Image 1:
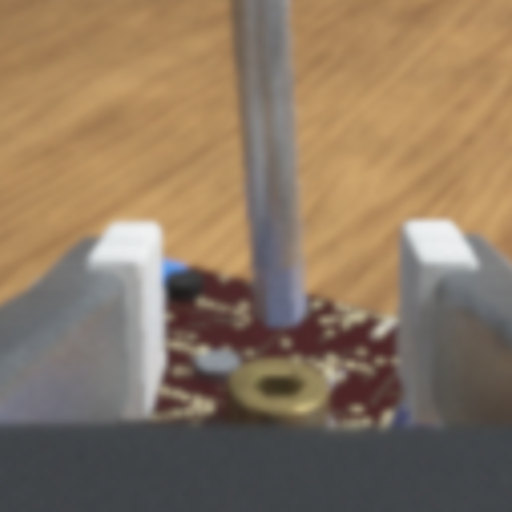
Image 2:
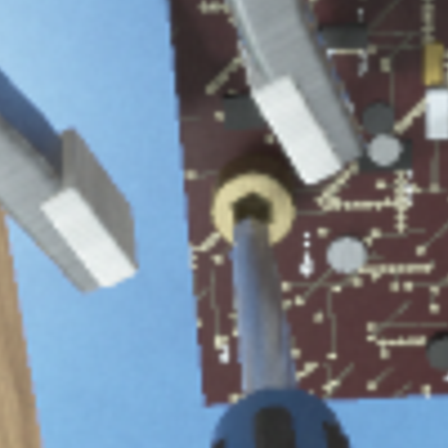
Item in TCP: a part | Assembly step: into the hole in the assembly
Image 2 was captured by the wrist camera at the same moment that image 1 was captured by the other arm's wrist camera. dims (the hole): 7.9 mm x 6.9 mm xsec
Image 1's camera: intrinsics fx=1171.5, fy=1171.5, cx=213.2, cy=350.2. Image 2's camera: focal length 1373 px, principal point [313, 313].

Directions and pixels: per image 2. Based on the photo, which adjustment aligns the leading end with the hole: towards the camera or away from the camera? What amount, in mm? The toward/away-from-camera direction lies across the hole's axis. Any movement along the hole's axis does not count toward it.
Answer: Away, 0.8 mm
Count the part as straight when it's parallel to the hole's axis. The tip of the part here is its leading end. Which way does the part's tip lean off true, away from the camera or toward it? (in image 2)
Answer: Away
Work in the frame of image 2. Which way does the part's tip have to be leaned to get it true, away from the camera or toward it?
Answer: Toward
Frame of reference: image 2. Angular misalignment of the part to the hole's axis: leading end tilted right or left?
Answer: Left
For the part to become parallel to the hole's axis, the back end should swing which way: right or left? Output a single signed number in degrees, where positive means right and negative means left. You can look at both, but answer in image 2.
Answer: -3.0
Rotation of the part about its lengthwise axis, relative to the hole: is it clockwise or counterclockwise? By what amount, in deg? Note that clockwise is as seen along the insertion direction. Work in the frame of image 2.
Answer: Hard to tell from this view: probably between 22.0° clockwise and 7.0° counterclockwise. A closer look or another angle would help.
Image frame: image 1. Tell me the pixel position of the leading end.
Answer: [280, 316]
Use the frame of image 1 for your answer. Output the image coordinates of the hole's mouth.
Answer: [278, 383]
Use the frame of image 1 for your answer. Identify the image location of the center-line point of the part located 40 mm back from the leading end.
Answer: [263, 54]
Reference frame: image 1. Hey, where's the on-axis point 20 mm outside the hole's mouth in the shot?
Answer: [284, 265]
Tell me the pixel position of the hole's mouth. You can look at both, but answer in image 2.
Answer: [253, 212]
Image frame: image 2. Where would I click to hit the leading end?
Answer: [251, 236]
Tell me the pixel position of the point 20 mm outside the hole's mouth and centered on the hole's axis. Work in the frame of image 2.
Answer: [251, 260]
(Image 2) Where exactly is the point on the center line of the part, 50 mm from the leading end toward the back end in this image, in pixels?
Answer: [265, 345]
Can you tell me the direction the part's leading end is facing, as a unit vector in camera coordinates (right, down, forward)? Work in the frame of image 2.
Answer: [-0.08, -0.38, 0.92]
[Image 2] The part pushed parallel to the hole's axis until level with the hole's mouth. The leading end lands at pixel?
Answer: [252, 208]
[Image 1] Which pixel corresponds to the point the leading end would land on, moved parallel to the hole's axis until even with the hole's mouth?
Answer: [277, 386]
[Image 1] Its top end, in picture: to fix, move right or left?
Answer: right
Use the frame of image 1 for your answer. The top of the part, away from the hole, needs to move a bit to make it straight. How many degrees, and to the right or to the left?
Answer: 5.9° to the right
